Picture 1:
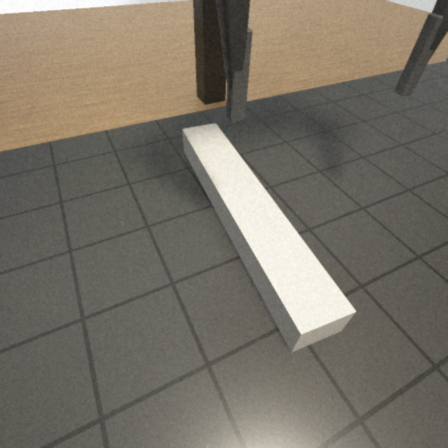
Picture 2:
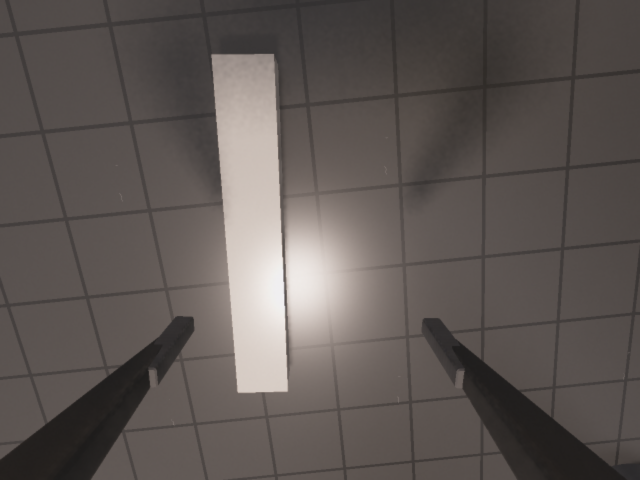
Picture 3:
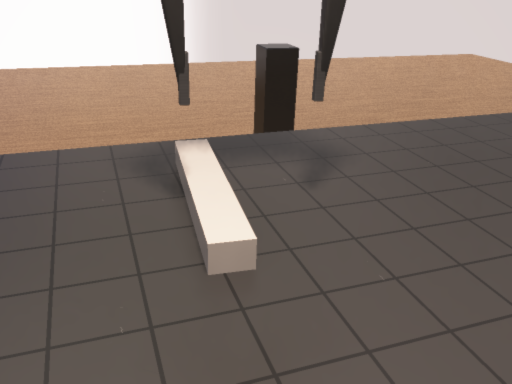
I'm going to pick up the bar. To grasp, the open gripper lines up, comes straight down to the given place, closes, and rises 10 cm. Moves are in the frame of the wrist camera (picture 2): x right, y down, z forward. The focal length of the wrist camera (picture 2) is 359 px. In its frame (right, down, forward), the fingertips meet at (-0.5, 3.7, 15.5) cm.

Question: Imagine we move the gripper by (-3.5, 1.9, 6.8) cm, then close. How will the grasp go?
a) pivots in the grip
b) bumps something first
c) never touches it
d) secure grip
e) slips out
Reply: c

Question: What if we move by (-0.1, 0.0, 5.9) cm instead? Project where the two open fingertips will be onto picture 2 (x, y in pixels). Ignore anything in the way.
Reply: (228, 300) and (392, 302)

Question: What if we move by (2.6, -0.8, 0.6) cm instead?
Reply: (256, 302) and (474, 304)

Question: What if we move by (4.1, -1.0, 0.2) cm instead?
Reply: (289, 300) and (512, 302)

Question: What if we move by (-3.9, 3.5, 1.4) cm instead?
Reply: (121, 392) and (331, 392)

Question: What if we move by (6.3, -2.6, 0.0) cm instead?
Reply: (340, 263) and (565, 266)

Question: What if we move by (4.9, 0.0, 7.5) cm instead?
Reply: (312, 296) and (465, 297)

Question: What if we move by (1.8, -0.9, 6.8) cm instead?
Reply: (261, 284) and (419, 285)

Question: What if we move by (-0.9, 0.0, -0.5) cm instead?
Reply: (168, 326) and (403, 328)
